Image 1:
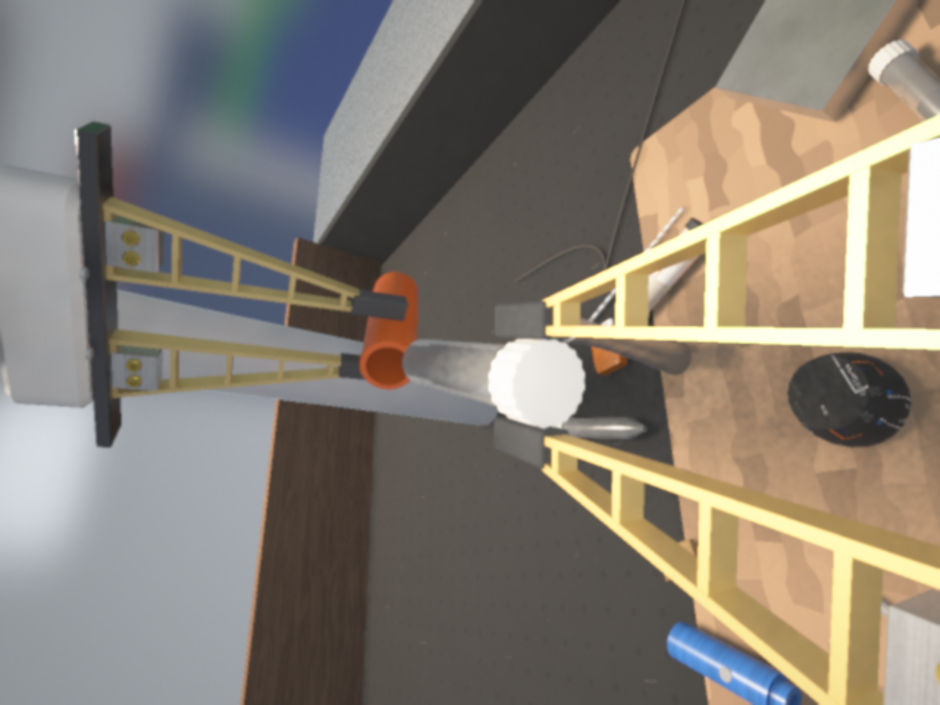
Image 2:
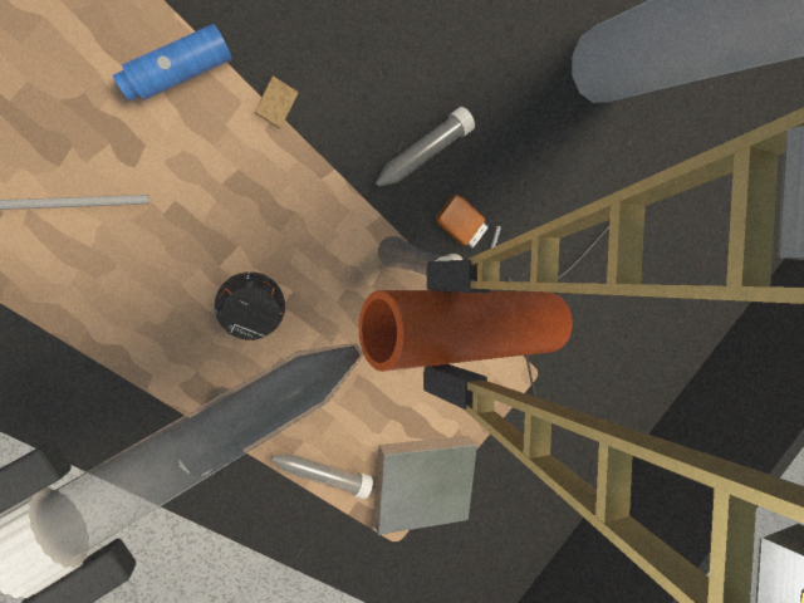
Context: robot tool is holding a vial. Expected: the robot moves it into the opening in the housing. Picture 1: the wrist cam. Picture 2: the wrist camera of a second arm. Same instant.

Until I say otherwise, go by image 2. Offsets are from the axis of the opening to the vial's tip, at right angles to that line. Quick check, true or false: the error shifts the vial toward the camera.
False
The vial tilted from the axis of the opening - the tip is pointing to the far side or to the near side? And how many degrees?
22° to the near side
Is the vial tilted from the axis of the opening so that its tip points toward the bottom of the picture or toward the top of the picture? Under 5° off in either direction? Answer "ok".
Up
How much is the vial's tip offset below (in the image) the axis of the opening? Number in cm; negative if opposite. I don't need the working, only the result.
0.5
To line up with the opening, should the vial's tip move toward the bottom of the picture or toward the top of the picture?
Up
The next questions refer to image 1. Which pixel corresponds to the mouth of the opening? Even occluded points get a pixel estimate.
(388, 366)
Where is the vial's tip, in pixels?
(409, 359)
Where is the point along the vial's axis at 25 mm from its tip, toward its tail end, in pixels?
(432, 363)
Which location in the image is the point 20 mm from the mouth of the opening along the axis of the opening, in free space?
(385, 393)
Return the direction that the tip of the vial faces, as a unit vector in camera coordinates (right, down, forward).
[-0.45, -0.05, 0.89]
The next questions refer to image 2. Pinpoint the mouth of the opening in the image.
(378, 330)
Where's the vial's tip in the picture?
(359, 349)
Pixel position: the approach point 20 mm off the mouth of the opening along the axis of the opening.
(316, 334)
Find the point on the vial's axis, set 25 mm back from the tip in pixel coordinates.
(286, 392)
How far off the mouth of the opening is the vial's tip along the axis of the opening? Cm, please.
0.2 cm
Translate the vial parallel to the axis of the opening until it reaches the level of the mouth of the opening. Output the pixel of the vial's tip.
(364, 348)
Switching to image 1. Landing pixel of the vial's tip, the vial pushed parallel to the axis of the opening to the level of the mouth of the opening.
(409, 357)
